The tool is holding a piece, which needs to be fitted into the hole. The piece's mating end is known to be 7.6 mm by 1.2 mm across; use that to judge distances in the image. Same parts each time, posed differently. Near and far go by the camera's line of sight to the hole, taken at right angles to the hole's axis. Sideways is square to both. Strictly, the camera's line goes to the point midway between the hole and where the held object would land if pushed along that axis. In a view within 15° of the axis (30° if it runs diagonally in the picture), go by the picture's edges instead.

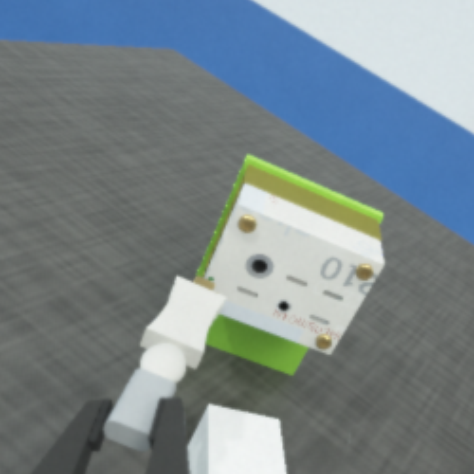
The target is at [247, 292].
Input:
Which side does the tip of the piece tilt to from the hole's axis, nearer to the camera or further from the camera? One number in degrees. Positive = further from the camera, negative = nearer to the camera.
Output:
1
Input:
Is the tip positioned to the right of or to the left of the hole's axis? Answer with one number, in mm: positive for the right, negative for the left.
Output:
-15.6
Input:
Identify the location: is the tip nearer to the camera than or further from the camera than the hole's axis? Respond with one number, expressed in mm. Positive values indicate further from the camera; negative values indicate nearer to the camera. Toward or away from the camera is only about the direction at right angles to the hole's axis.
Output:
-7.4
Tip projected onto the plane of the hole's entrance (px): [210, 266]
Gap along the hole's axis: 10.4 mm

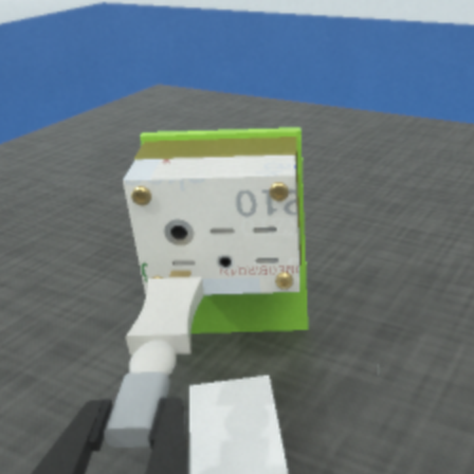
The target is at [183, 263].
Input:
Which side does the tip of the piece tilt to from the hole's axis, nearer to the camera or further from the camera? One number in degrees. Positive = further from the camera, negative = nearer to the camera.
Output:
0
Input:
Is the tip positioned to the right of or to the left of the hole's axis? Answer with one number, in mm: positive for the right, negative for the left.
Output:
0.0
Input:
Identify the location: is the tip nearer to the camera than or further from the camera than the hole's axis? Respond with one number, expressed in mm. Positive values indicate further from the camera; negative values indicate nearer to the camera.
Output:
0.0
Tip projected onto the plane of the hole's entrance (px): [183, 263]
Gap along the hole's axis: 6.0 mm

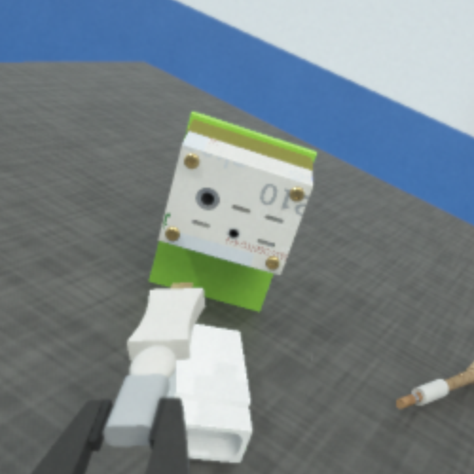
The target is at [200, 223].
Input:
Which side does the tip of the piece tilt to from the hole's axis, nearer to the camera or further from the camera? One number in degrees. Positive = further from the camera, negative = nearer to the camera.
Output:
1
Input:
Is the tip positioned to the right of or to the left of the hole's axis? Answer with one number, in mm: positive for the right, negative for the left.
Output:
0.0
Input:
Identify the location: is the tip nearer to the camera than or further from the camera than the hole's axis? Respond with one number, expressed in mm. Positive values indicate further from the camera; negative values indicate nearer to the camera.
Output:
-3.6
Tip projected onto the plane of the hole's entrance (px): [202, 216]
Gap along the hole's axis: 60.2 mm

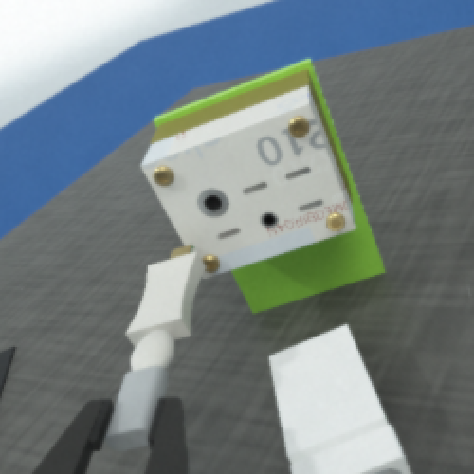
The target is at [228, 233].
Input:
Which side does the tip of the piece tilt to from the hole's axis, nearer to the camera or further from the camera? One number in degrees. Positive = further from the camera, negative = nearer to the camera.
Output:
-6
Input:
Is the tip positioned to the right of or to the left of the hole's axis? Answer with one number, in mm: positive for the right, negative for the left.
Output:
-14.3
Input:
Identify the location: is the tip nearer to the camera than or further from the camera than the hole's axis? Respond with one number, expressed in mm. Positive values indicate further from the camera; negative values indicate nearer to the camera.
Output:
9.5
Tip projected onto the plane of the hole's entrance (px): [182, 247]
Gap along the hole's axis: 0.9 mm

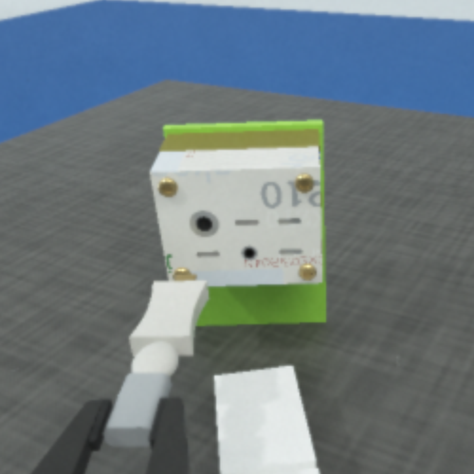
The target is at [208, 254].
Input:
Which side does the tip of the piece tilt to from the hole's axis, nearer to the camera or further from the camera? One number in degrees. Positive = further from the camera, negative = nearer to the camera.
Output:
1
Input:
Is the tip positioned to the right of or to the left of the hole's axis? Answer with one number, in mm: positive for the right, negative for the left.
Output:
-5.4
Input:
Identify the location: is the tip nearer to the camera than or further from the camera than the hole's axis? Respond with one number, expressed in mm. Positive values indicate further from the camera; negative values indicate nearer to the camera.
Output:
5.1
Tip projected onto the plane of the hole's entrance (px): [190, 262]
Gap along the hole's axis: 9.4 mm

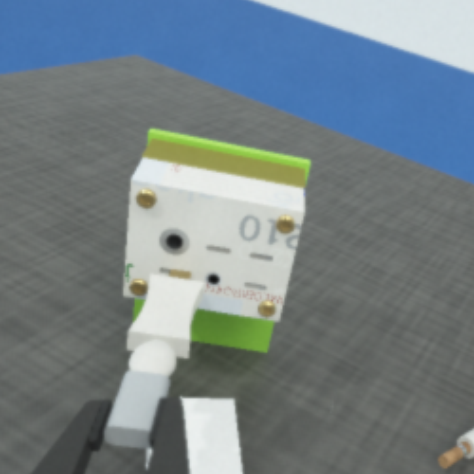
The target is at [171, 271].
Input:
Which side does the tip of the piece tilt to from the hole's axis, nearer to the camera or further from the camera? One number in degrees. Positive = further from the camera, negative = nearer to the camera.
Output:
0
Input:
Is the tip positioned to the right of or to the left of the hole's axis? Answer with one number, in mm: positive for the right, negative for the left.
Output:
3.3
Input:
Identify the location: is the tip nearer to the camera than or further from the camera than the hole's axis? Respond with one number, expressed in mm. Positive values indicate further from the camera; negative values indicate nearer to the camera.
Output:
-1.5
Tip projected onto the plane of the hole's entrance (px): [181, 271]
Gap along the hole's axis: 0.2 mm

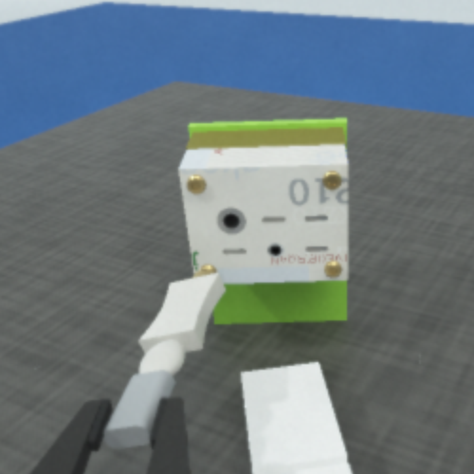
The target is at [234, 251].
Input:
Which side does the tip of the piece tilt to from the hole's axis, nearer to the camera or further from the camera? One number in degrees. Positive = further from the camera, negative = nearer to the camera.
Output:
-2
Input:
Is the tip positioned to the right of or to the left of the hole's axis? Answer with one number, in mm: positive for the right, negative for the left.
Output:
-8.9
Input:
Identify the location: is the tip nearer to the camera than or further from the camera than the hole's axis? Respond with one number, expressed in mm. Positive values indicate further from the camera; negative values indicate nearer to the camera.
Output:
4.3
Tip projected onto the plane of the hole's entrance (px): [208, 256]
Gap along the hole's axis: 11.0 mm

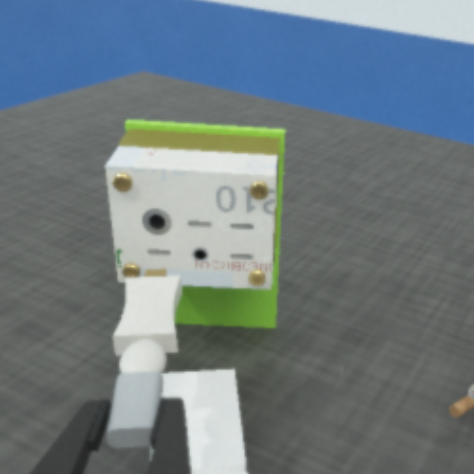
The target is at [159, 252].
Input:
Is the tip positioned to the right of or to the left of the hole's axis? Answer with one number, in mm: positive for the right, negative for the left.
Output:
1.3
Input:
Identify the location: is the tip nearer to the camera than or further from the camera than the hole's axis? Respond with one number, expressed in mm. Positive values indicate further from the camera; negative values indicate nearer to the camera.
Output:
0.7
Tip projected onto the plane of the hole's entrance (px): [162, 255]
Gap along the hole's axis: 10.8 mm
